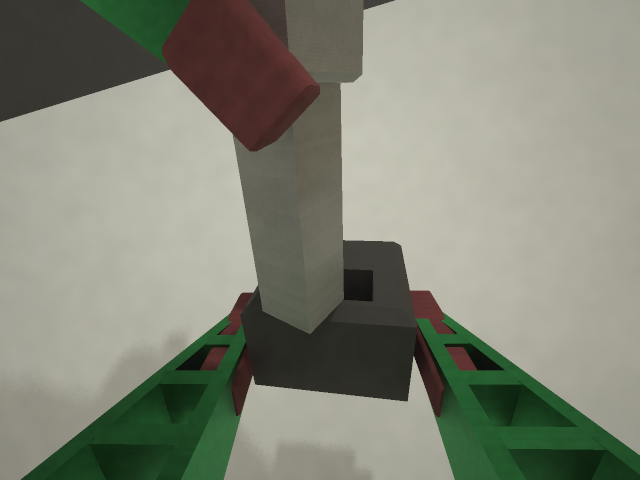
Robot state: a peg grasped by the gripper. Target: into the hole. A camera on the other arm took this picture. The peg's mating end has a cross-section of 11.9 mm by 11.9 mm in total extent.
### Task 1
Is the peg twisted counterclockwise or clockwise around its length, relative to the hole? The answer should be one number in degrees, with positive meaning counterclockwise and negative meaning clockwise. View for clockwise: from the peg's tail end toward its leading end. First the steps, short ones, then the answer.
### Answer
Across its leading end, its midline runs from (282, 295) to (328, 315)
Matched to the hole, that would run from (276, 303) to (332, 306)
So it's rolled about 26° clockwise
=> -26
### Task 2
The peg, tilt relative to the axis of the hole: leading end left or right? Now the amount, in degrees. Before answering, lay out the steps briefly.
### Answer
Leading end at (304, 305)
30 mm back along its center line: (290, 156)
If it were straight, that would be at (290, 156)
The difference has a component of 0.0 px left
At about 6.19 px/mm, that's 0.0 / 6.19 = 0.0 mm
Its tail end leans asin(0.0 / 30) = 0° that way
=> 0 degrees
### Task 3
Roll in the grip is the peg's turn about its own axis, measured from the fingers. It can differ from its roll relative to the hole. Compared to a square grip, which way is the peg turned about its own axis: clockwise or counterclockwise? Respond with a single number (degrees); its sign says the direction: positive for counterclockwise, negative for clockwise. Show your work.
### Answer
Across its leading end, its midline runs from (282, 295) to (328, 315)
Square in the fingers, that would run from (276, 303) to (332, 306)
So it's rolled about 28° clockwise
=> -28
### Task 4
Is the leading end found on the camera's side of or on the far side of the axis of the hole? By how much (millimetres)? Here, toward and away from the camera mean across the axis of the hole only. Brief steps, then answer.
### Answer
Leading end at (304, 305), hole at (346, 283)
Gap along the axis ≈ 0.2 mm
Pushed straight in, it lands at (304, 305)
Its miss has a component of 20.3 px towards the camera
Scale that way ≈ 2.79 px/mm
Offset = 20.3 / 2.79 = 7.3 mm
=> camera's side, 7.3 mm
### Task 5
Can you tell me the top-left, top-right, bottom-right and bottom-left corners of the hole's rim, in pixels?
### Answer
(323, 268), (373, 270), (373, 301), (315, 298)
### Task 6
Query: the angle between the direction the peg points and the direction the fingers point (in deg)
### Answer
41 degrees
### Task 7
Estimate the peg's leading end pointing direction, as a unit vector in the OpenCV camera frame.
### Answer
[0.05, 0.90, 0.44]
